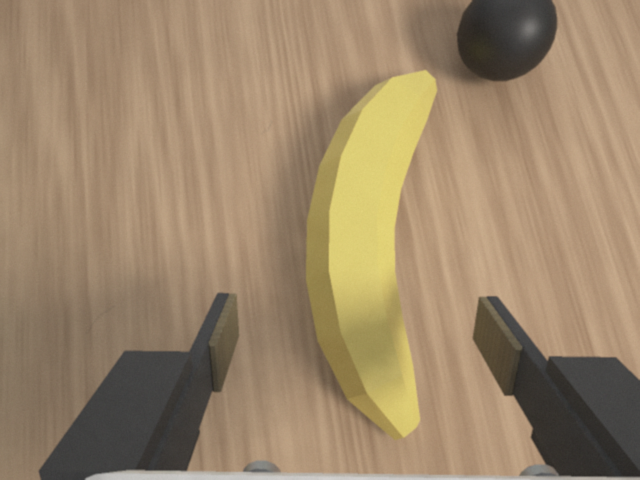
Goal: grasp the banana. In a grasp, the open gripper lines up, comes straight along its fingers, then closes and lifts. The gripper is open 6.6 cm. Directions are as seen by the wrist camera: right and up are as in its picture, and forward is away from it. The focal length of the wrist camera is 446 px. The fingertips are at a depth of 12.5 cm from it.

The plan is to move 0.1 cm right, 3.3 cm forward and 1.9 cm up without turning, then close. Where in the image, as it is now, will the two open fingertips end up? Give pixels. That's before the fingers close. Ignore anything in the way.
(256, 245) and (444, 247)

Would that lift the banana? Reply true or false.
true
